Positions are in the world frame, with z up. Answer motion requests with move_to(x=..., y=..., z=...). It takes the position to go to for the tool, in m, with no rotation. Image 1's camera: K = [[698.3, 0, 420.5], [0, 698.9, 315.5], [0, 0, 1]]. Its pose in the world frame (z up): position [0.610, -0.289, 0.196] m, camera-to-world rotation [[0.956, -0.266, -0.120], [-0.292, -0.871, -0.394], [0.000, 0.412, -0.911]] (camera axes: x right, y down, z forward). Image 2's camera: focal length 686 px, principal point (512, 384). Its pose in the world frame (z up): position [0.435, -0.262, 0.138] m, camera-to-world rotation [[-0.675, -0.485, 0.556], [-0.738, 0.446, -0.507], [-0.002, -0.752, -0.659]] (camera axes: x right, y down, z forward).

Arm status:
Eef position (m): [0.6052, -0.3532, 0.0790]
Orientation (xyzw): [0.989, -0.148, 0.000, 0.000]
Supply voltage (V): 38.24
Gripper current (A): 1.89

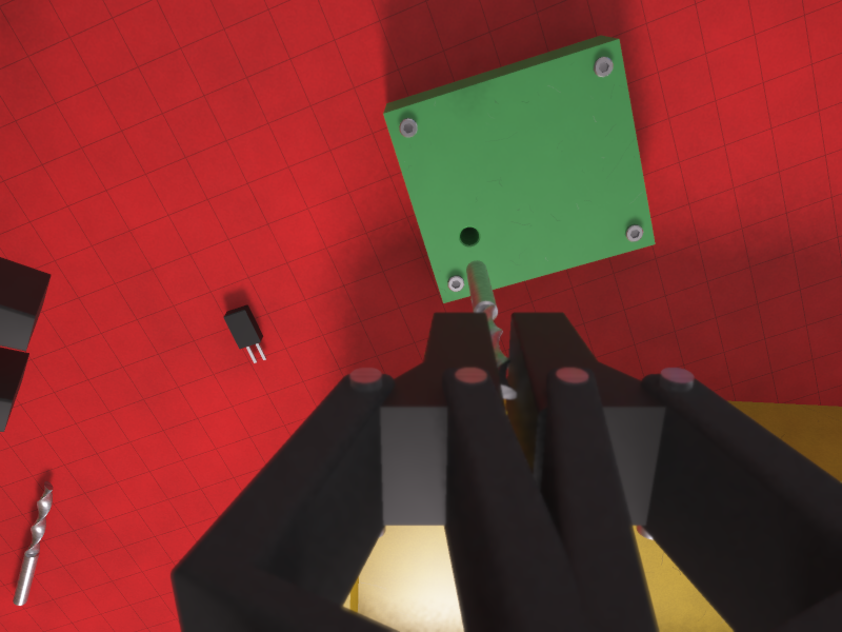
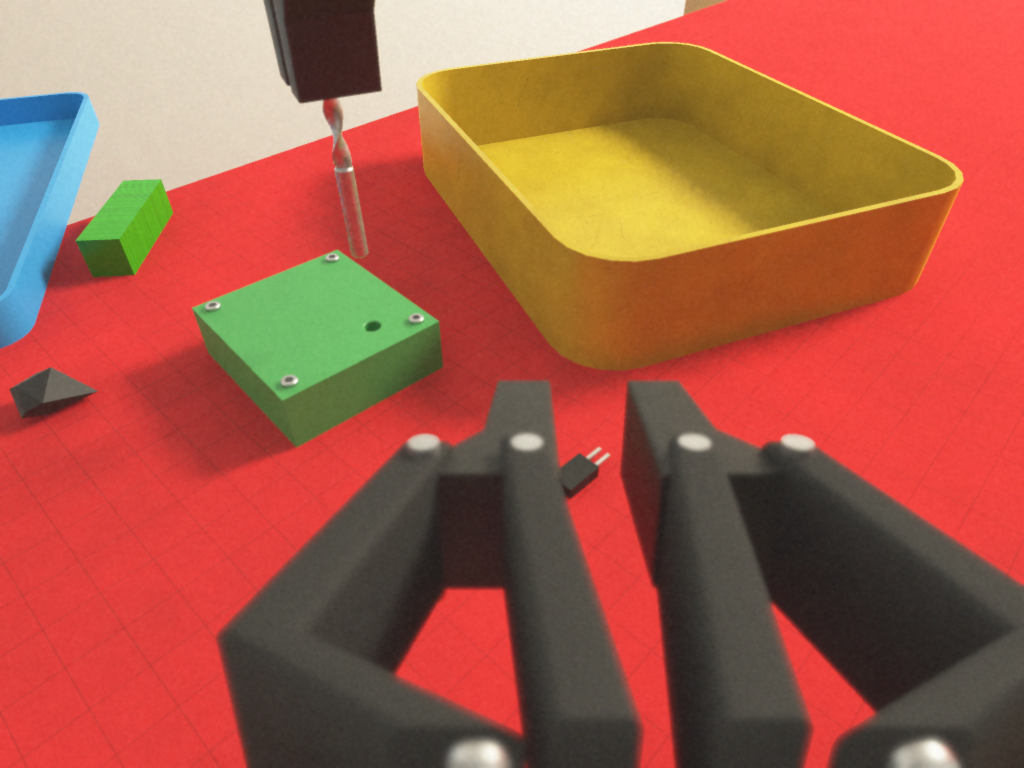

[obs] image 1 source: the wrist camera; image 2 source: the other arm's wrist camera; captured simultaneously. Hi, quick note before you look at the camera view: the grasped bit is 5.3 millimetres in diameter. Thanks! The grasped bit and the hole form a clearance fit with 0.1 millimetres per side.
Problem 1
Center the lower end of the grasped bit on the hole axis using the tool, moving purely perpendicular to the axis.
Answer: move_to(x=0.6052, y=-0.3532, z=0.0790)
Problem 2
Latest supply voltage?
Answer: 38.24 V
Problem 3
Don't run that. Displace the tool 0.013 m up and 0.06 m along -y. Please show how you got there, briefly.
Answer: Now at [0.6052, -0.3532, 0.0790]
Move by [0.0000, -0.0600, 0.0130]
x: 0.6052 + 0.0000 = 0.6052
y: -0.3532 - 0.0600 = -0.4132
z: 0.0790 + 0.0130 = 0.0920
Answer: move_to(x=0.6052, y=-0.4132, z=0.0920)
